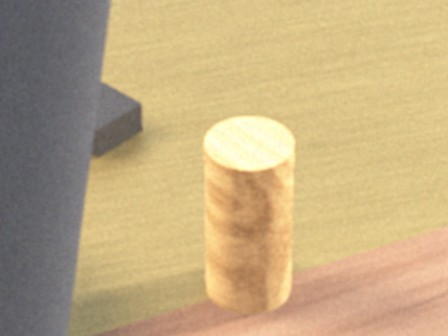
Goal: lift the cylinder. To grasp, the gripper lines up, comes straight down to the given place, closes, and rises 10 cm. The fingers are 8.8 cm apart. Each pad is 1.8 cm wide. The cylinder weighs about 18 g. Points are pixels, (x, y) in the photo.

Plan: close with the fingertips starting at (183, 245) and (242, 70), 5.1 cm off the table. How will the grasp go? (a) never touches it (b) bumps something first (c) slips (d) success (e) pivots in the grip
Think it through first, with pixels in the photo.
Way in: clear.
The fingers overlap it by 0.5 cm from their tips.
Width at the pads: 2.5 cm
Once gripped, the pads press on it about 5° from head-on.
Weight: about 18 g
Center of mass: (248, 216), 0.7 cm horizontally from the middle of where it's gripped
The pads can hold that.
Answer: d
